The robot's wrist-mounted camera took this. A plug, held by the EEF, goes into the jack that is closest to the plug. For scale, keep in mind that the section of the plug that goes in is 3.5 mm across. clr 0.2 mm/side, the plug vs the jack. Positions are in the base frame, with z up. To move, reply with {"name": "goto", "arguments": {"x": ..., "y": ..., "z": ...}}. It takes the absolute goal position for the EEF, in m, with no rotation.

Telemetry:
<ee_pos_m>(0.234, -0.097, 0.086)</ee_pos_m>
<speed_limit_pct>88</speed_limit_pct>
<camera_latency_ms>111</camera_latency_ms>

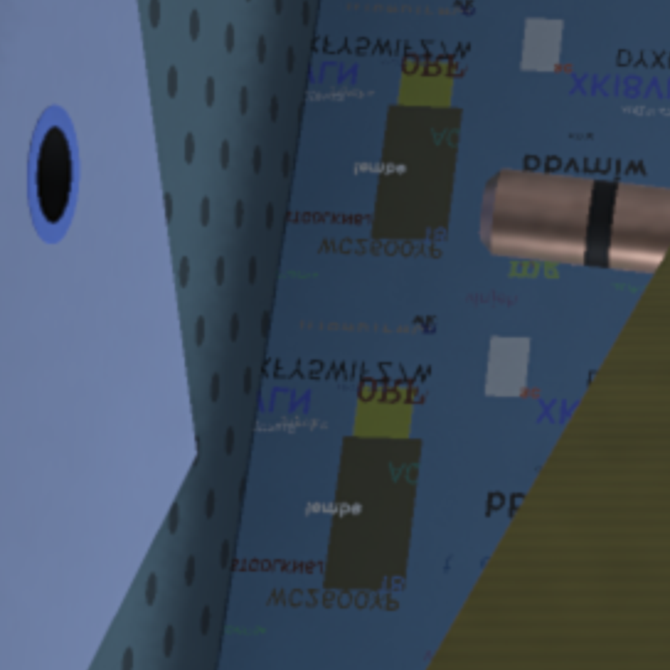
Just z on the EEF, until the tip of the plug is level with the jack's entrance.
{"name": "goto", "arguments": {"x": 0.234, "y": -0.097, "z": 0.069}}
